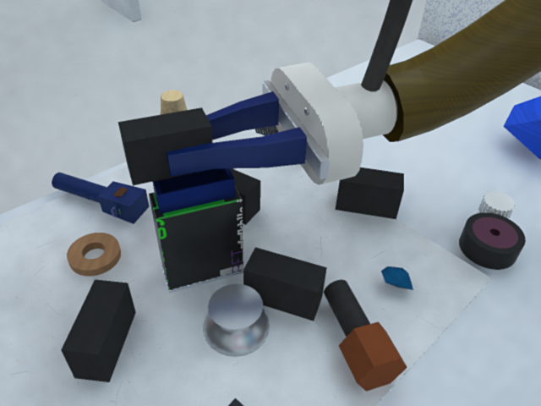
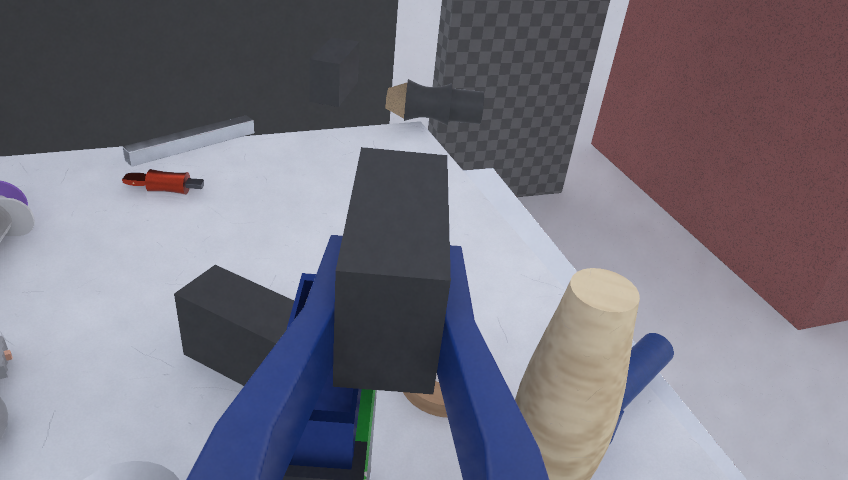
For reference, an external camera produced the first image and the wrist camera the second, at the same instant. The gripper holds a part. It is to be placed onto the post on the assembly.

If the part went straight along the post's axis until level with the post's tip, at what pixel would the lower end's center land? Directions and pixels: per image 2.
[390, 313]
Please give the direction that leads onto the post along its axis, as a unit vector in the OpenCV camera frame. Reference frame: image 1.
[-0.02, 0.74, 0.67]
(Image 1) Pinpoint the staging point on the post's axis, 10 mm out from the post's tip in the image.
[191, 165]
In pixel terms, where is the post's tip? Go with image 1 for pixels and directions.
[193, 177]
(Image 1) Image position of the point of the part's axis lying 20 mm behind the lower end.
[167, 142]
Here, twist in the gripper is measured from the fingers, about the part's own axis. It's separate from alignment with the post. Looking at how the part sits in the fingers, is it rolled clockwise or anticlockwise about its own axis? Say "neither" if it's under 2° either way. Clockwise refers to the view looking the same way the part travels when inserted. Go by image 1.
neither
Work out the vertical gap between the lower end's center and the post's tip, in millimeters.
0 mm
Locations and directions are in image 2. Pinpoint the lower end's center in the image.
[390, 313]
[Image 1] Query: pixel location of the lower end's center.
[170, 166]
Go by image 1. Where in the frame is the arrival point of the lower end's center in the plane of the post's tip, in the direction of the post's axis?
[170, 167]
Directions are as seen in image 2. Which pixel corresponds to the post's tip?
[324, 338]
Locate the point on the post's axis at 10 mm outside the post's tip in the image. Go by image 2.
[325, 308]
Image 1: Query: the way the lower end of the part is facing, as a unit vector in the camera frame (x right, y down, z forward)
[-0.02, 0.74, 0.67]
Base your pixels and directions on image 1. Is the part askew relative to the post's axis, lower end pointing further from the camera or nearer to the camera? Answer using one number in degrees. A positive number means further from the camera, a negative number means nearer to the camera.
0
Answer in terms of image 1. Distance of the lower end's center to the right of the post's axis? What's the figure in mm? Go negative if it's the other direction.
-14
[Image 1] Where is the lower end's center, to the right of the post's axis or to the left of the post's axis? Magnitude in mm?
left, 14 mm
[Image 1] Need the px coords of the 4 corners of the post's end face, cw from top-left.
[151, 176], [225, 161], [234, 178], [157, 195]
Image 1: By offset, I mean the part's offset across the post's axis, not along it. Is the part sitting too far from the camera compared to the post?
Yes
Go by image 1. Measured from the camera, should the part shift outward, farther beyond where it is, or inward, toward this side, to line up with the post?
Inward
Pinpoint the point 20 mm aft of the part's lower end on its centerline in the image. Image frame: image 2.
[395, 252]
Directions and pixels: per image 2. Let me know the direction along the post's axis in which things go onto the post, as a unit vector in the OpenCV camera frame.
[-0.10, 0.82, 0.57]
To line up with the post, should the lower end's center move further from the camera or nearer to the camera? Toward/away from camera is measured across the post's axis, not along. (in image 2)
nearer
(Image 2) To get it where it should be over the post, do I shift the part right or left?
left
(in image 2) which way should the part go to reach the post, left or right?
left
